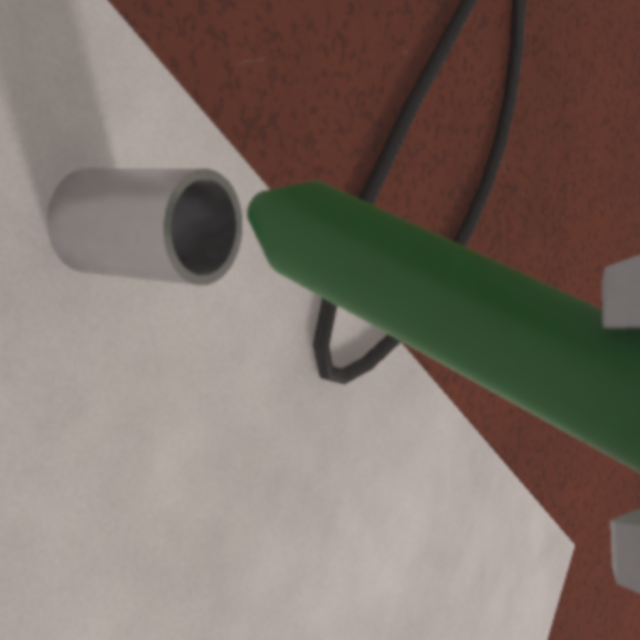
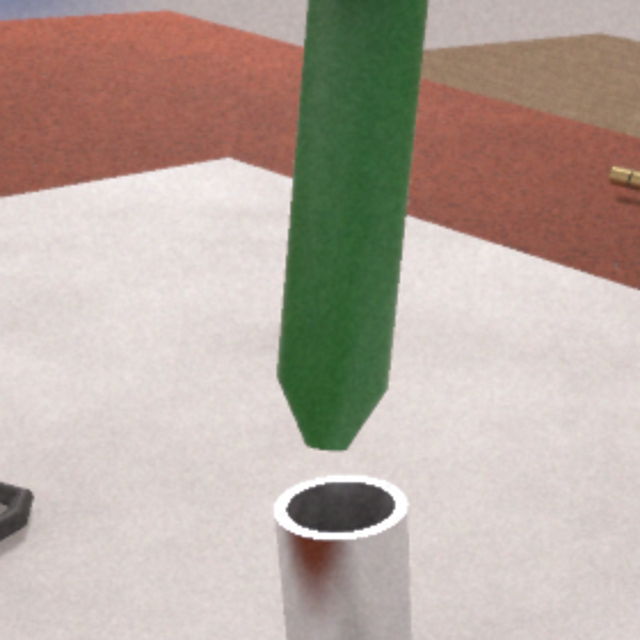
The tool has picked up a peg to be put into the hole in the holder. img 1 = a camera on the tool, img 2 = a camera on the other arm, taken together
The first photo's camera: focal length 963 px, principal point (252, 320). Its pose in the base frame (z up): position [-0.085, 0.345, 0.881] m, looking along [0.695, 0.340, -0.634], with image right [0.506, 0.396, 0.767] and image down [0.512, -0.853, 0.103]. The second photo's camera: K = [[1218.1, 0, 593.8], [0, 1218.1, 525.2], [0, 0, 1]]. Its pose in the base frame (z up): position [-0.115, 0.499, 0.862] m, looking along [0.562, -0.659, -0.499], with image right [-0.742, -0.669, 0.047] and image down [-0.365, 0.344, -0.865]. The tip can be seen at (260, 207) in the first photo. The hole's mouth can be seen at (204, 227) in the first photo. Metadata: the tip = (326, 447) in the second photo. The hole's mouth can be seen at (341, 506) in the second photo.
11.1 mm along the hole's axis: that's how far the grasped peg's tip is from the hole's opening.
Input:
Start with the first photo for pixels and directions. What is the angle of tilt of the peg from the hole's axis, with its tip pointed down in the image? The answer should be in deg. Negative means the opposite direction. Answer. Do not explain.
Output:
-18.4

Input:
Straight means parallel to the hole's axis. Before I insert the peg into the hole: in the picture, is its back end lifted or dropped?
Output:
Dropped

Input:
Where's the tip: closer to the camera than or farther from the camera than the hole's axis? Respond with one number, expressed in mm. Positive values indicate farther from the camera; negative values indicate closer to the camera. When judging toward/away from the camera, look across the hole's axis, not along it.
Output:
0

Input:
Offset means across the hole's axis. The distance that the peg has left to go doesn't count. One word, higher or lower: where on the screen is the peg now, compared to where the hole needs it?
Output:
higher

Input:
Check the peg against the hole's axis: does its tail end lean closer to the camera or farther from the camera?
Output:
Closer

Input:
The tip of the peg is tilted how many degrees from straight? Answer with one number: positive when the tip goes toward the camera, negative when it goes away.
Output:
-3.0°
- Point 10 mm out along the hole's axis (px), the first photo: (252, 230)
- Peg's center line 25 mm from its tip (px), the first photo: (384, 270)
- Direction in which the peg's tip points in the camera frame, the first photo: [-0.68, -0.41, 0.61]
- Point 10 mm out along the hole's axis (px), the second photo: (337, 443)
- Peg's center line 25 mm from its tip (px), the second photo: (344, 261)
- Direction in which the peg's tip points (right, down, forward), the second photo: [-0.14, 0.97, 0.21]
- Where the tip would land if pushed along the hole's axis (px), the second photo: (331, 517)
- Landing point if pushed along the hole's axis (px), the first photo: (207, 205)

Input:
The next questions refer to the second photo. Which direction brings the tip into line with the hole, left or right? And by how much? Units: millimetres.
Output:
1 mm right

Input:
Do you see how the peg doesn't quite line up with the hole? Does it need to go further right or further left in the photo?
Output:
It needs to go further right.
